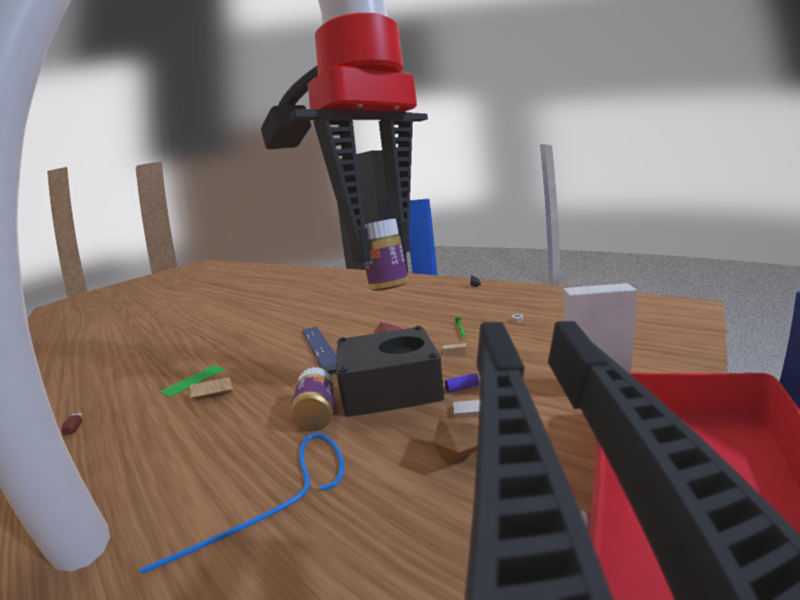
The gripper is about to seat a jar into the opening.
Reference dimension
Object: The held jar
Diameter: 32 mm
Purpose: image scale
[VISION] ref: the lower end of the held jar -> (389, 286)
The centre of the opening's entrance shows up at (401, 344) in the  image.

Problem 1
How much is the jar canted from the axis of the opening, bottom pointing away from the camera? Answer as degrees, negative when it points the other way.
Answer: -5
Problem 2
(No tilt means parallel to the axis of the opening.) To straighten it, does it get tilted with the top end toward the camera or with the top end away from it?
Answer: Top toward
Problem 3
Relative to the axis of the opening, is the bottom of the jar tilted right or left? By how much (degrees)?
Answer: 4° right
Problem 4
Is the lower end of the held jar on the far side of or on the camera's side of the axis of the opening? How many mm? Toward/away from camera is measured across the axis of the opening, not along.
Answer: Hard to tell from this view: probably between 14 mm to the camera's side and 3 mm to the camera's side. I'd look again from closer, or from another side.
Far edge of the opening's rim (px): (400, 336)
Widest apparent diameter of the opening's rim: 46 px
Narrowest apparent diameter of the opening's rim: 17 px
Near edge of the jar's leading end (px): (389, 289)
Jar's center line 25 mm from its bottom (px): (383, 256)
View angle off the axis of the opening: 68°
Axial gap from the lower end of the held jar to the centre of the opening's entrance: 53 mm
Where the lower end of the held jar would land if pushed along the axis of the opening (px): (397, 347)
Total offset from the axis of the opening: 7 mm
